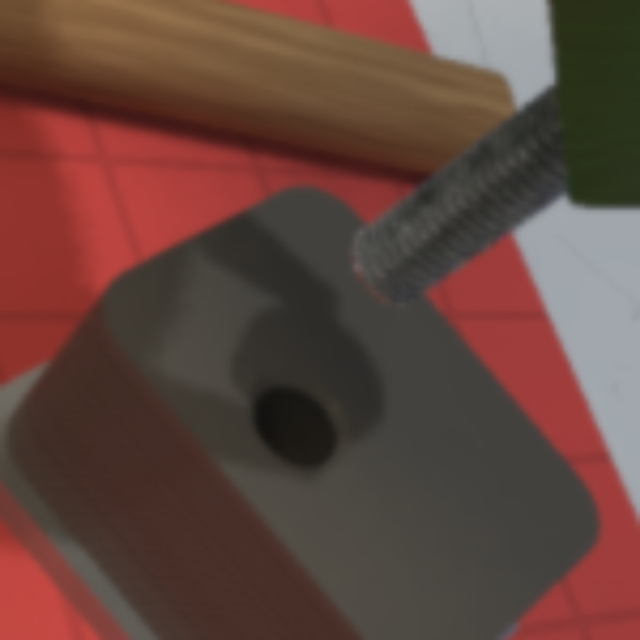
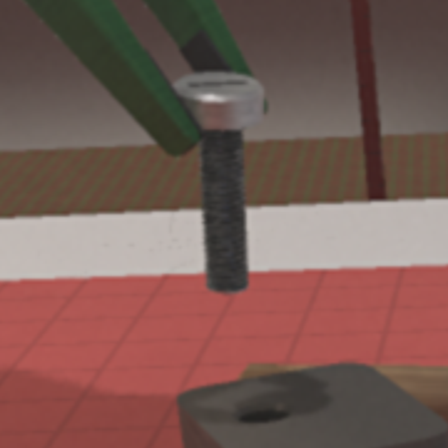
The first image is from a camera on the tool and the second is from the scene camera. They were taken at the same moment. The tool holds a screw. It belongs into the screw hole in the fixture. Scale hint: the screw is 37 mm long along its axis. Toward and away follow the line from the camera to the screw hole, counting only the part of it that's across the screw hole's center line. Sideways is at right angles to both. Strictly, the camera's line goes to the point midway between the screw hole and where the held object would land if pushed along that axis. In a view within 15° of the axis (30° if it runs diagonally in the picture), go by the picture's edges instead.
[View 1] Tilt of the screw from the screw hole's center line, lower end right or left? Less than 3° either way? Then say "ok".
left
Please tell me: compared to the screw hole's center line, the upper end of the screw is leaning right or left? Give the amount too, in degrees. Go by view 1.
right, 8°
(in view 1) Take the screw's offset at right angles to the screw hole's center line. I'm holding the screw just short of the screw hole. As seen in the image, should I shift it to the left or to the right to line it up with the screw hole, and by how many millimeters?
To the right, 4.2 mm
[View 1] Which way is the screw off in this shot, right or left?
It's off to the left.
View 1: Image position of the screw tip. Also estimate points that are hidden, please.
(384, 267)
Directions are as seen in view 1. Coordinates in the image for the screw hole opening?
(300, 420)
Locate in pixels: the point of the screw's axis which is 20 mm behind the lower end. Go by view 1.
(537, 155)
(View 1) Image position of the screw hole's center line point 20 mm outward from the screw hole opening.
(408, 310)
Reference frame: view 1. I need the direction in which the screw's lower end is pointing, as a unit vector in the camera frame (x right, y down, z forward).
[-0.65, 0.40, 0.64]
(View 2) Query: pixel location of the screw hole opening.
(263, 412)
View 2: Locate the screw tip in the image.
(227, 286)
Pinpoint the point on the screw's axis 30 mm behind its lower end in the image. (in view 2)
(220, 124)
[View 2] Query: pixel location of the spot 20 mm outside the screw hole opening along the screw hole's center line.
(251, 308)
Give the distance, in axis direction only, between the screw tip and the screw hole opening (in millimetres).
23.6 mm
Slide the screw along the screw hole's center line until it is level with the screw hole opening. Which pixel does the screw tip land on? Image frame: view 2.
(242, 410)
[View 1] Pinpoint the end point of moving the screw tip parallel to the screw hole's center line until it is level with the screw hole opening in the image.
(258, 403)
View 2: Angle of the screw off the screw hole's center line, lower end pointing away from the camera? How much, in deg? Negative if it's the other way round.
7
